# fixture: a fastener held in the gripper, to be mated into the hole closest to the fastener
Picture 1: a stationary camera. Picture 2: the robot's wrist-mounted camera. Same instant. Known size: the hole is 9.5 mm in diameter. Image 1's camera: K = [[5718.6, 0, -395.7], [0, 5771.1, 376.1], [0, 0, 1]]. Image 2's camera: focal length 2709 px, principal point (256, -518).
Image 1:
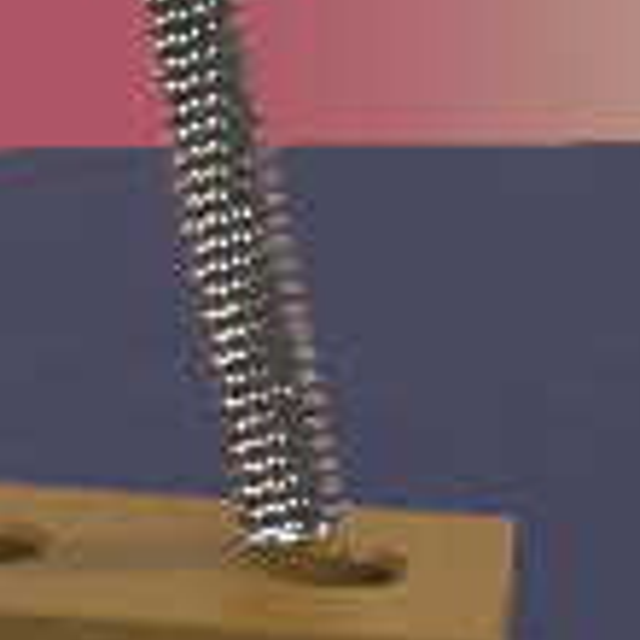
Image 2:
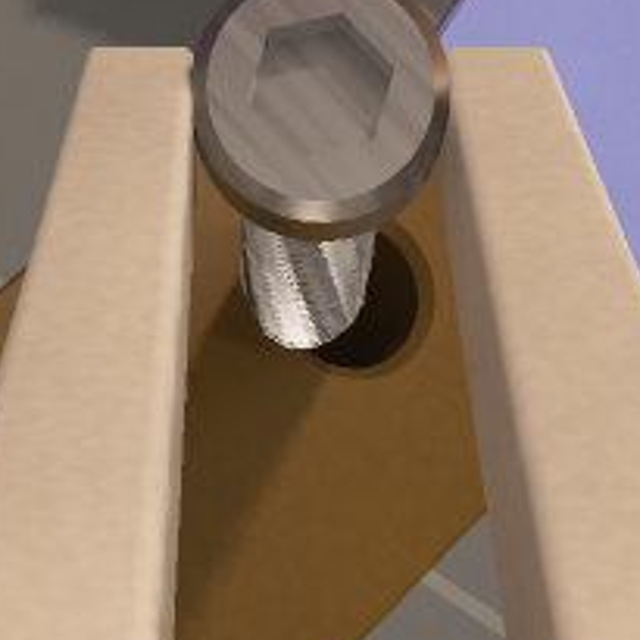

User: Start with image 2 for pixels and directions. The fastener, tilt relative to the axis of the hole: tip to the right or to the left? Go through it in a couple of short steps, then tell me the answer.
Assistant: Tip at (303, 285)
50 mm back along its center line: (319, 96)
If it were straight, that would be at (580, 27)
The difference has a component of 253.0 px to the left
At about 19.66 px/mm, that's 253.0 / 19.66 = 12.9 mm
Its tail end leans asin(12.9 / 50) = 15° that way, so its tip points to the right
Answer: right

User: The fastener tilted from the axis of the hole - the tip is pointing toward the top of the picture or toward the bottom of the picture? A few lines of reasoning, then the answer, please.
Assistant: Tip at (303, 285)
50 mm back along its center line: (319, 96)
If it were straight, that would be at (580, 27)
The difference has a component of 79.5 px toward the bottom of the picture
At about 20.05 px/mm, that's 79.5 / 20.05 = 4.0 mm
Its tail end leans asin(4.0 / 50) = 5° that way, so its tip points toward the top of the picture
Answer: up

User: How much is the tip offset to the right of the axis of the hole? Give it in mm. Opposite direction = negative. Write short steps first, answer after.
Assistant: Tip at (303, 285), hole at (353, 290)
Gap along the axis ≈ 1.1 mm
Pushed straight in, it lands at (298, 289)
Its miss has a component of 54.8 px to the left
Scale that way ≈ 14.83 px/mm
Offset = 54.8 / 14.83 = 3.7 mm
Answer: -3.7
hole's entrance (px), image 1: (332, 564)
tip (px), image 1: (295, 536)
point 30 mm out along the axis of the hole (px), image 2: (507, 155)
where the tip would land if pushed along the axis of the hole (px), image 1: (294, 552)

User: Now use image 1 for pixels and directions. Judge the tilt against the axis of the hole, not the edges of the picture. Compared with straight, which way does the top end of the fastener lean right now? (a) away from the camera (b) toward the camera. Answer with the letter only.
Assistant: a

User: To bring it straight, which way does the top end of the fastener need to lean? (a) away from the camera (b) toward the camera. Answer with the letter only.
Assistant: b
